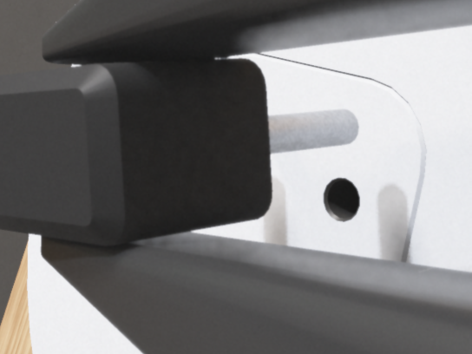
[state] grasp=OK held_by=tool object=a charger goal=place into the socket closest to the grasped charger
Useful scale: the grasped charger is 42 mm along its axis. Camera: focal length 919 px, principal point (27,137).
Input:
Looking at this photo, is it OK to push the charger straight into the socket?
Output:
Not yet. Swing the charger's tail end 4° toward the top of the picture, pivoting on its leading end. Turn it 14° clockwise, as seen from its tail end. Move the charger 7.0 mm toward the bottom of the picture and 7.0 mm away from the viewer. Then guide it straight in.
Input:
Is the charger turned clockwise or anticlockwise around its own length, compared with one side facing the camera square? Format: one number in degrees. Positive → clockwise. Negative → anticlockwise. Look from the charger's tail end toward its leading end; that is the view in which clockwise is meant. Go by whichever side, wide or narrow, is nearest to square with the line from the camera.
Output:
4
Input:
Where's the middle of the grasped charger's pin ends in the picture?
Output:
(285,127)
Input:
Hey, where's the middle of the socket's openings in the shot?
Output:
(286,179)
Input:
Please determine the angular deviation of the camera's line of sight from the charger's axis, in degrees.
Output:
42°
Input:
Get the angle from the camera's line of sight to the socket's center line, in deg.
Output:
41°
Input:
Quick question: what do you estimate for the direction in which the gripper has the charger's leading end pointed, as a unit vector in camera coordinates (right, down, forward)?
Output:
[0.84, -0.08, 0.53]
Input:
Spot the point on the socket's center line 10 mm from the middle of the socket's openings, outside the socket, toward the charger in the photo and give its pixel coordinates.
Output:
(235,182)
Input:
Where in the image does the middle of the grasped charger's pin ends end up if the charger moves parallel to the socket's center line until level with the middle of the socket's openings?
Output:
(324,127)
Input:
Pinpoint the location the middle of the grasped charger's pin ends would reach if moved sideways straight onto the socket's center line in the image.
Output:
(247,181)
